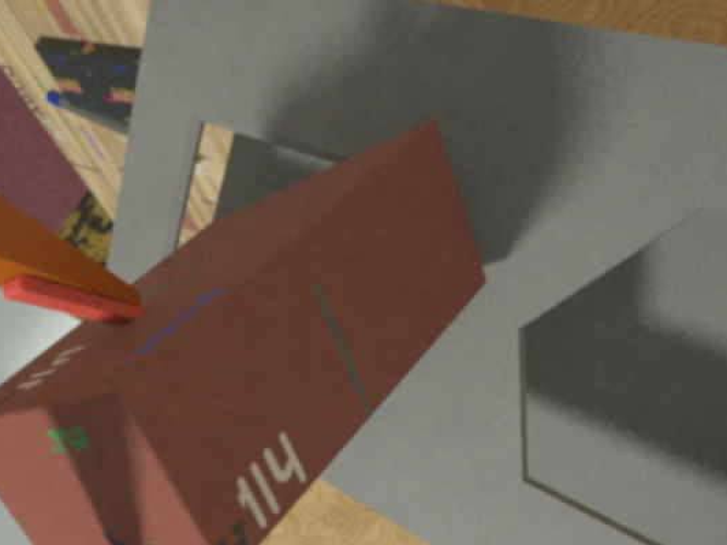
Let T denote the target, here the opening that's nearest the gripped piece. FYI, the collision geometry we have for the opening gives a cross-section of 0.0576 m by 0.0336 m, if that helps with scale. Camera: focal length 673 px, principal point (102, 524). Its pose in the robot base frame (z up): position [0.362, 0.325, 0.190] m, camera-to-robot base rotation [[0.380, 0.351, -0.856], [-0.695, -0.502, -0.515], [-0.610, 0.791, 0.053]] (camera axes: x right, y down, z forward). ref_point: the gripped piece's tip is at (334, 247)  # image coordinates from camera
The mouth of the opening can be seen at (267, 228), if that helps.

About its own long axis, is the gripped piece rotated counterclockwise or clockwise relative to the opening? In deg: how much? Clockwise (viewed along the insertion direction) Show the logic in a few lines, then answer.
Across its leading end, its midline runs from (306, 177) to (359, 312)
Matched to the opening, that would run from (348, 174) to (322, 309)
So it's rolled about 35° counterclockwise
Answer: 35 degrees counterclockwise
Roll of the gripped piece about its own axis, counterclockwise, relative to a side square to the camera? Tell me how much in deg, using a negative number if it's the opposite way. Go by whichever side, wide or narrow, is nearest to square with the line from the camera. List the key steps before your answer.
Across its leading end, its midline runs from (306, 177) to (359, 312)
Square to the camera, that would run from (287, 191) to (380, 302)
So it's rolled about 21° clockwise
Answer: -21
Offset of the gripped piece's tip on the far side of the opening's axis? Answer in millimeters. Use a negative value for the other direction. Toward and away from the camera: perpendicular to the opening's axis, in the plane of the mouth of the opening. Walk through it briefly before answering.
Leading end at (334, 247), opening at (267, 228)
Gap along the axis ≈ 8.2 mm
Pushed straight in, it lands at (353, 245)
Its miss has a component of 87.1 px towards the camera
Scale that way ≈ 3.9 px/mm
Offset = 87.1 / 3.9 = 22.3 mm
Answer: -22.3
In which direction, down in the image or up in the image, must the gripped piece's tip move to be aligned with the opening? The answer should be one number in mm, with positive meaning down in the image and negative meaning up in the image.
-5.5
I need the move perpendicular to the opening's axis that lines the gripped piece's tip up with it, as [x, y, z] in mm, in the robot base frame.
[-21.2, 8.5, 2.5]
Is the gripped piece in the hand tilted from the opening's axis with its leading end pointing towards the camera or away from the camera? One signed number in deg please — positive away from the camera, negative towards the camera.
-1
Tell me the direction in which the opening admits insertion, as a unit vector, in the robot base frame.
[-0.34, -0.66, -0.67]
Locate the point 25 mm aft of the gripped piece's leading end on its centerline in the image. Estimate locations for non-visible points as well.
(268, 307)
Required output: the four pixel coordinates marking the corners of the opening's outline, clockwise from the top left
(196, 121), (404, 186), (342, 342), (167, 259)
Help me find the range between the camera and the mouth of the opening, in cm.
18.1 cm
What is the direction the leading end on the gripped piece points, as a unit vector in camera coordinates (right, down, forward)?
[0.66, -0.64, 0.41]
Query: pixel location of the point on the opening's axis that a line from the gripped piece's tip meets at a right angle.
(246, 230)
